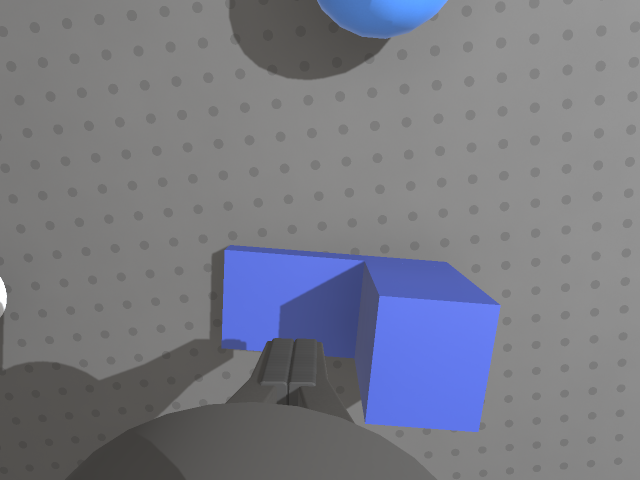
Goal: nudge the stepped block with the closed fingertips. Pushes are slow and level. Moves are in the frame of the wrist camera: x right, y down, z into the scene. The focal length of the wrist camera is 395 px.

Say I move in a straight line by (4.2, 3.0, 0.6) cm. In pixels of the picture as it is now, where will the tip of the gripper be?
(387, 416)

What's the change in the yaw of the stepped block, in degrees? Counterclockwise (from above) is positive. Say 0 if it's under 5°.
24
